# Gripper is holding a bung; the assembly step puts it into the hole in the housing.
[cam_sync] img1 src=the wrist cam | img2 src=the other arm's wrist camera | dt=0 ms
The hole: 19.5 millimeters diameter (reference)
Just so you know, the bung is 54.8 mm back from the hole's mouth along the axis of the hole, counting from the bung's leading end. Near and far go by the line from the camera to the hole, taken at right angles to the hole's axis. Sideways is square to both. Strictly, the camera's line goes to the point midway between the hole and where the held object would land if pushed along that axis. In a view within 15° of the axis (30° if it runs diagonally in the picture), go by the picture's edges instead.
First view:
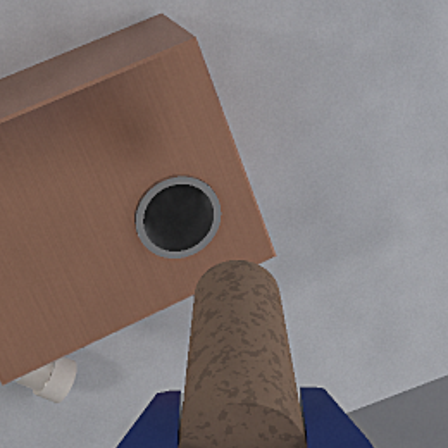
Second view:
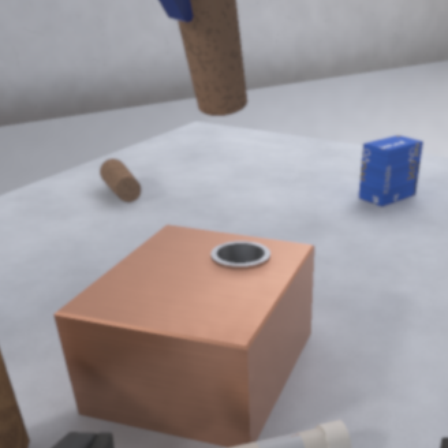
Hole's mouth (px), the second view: [240, 252]

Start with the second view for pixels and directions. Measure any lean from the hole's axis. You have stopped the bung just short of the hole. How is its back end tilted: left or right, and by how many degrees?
Left, 7.0°

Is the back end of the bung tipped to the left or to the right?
left

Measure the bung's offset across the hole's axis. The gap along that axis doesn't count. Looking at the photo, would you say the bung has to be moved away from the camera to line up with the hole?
No
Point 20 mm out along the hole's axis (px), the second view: [239, 204]
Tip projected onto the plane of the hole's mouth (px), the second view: [229, 249]
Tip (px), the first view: [237, 297]
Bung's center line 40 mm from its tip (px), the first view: [242, 444]

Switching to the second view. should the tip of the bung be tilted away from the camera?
no

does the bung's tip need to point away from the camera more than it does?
no
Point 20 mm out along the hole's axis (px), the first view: [197, 249]
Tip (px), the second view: [222, 103]
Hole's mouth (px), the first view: [179, 218]
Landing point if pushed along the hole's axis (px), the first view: [177, 199]
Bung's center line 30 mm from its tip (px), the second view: [206, 8]
